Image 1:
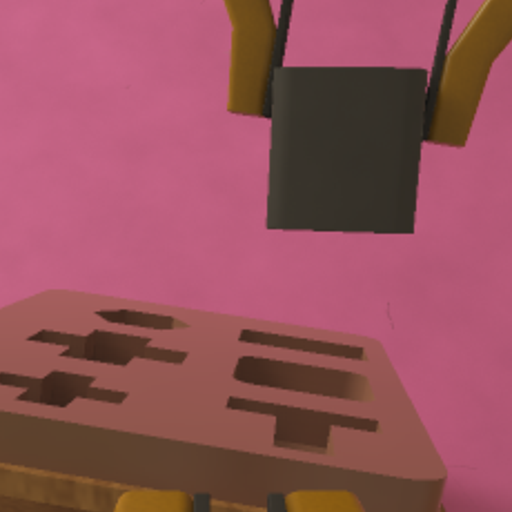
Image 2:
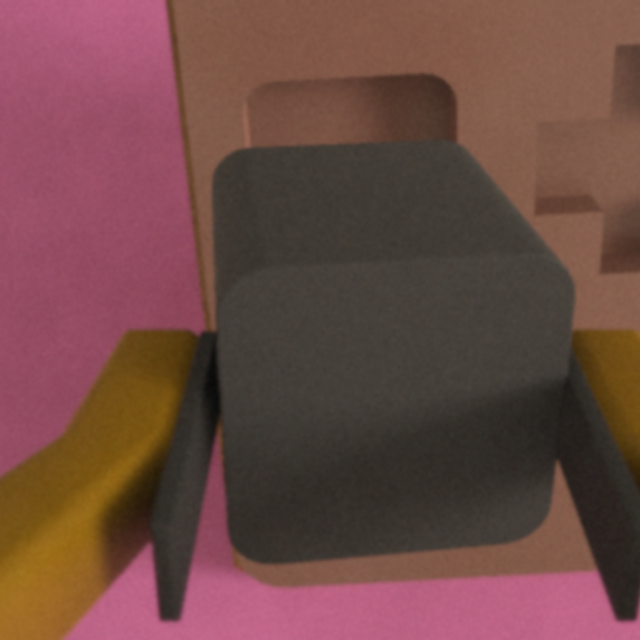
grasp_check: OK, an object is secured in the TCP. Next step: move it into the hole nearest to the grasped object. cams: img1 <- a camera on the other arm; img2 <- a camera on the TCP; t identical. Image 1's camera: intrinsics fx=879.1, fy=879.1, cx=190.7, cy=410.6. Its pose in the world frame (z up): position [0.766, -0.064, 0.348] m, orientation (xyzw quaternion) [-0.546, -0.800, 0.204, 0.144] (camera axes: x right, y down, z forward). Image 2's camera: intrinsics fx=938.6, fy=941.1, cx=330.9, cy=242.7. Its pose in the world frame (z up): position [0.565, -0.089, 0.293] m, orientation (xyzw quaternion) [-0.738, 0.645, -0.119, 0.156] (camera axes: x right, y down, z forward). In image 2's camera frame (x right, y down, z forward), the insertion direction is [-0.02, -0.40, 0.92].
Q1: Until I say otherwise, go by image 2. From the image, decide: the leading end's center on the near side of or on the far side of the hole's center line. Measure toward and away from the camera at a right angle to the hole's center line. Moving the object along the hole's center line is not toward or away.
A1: Near side
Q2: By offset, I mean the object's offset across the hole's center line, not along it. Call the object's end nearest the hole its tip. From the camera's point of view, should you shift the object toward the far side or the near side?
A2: The far side
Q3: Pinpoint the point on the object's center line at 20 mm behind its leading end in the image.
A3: [369, 337]
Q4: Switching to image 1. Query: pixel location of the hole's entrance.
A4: [303, 377]
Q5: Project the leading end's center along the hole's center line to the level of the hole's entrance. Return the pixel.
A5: [312, 380]
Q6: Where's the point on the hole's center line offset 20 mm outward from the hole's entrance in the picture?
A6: [315, 304]
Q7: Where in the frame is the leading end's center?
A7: [339, 229]
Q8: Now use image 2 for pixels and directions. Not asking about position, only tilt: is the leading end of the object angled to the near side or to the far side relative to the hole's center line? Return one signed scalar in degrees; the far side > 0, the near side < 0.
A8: -1
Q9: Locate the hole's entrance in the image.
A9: [353, 179]
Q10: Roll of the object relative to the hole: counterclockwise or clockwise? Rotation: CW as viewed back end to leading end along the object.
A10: Clockwise
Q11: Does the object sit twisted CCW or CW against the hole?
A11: It sits twisted 3° CW.
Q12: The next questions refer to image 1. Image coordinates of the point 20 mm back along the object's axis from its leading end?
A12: [344, 148]
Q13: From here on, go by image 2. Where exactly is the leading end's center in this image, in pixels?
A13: [345, 266]
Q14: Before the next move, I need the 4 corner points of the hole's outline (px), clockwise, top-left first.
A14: [240, 83], [457, 71], [456, 268], [258, 279]
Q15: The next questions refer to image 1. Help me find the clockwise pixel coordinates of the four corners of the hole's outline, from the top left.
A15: [240, 354], [366, 374], [376, 404], [230, 380]
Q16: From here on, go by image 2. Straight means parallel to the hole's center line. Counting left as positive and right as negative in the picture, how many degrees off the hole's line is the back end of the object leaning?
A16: -6°
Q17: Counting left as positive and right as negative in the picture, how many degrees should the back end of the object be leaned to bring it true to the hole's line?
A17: 6°
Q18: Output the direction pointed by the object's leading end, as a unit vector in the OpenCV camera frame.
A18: [-0.13, -0.40, 0.91]
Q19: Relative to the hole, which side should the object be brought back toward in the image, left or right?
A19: Right
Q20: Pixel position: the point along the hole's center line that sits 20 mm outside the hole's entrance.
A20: [358, 222]
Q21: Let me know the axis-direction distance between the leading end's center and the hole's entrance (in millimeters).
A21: 40
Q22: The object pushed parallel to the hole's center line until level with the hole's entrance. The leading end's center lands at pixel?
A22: [338, 169]
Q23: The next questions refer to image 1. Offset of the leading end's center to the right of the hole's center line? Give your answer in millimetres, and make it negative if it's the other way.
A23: 3
